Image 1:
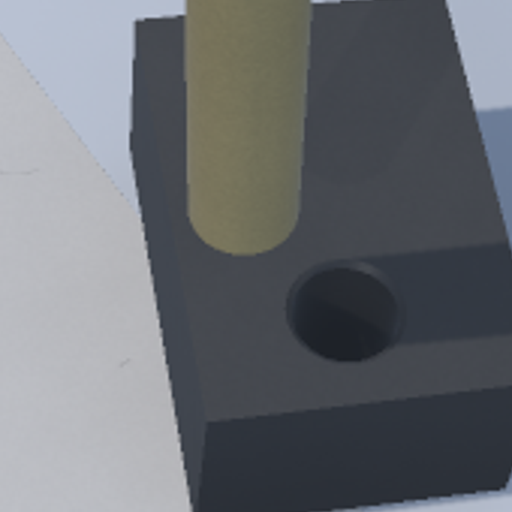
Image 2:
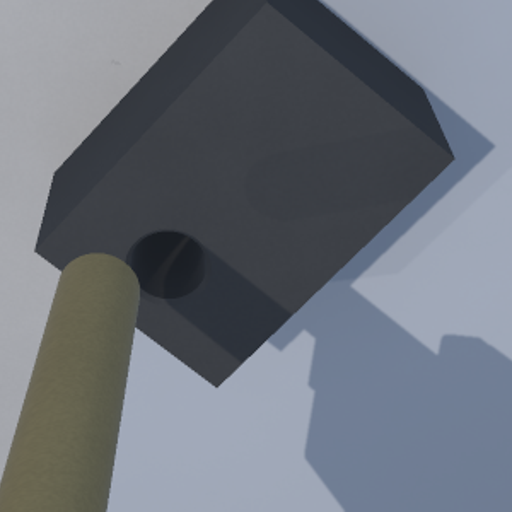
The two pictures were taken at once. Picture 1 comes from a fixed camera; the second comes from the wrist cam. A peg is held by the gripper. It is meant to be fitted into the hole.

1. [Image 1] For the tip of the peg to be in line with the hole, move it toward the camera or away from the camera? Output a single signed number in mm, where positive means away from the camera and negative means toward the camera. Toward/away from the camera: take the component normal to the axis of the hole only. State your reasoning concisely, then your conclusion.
Image 1: leading end at (243, 211), hole at (346, 311)
Image 2: leading end at (99, 287), hole at (168, 267)
Let g be the gap along the axis, d the offset away from image 1's camera, and s the offset to the right in image 1
s ≈ -13.5 mm
In image 1 it looks 8.4 mm out along the axis: 0.51 g + 0.86 d + 0.04 s = 8.4
In image 2 it looks 3.4 mm out along the axis: 0.51 g - 0.48 d + 0.72 s = 3.4
Solving: g = 22.8 mm, d = -3.1 mm
So: +3.1
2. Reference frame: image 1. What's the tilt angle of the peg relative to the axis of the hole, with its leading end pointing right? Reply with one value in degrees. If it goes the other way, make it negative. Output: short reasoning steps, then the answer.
Leading end at (243, 211)
30 mm back along its center line: (247, 47)
If it were straight, that would be at (263, 48)
The difference has a component of 15.9 px left
At about 10.11 px/mm, that's 15.9 / 10.11 = 1.6 mm
Its back end leans asin(1.6 / 30) = 3° that way, so its leading end points right
So: +3
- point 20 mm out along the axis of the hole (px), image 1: (364, 221)
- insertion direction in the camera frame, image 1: [-0.08, 0.50, 0.86]
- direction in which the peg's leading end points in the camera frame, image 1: [-0.02, 0.51, 0.86]
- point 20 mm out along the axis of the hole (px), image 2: (164, 336)
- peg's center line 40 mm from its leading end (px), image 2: (61, 459)
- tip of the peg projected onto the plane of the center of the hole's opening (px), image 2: (110, 214)
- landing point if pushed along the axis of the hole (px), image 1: (230, 314)
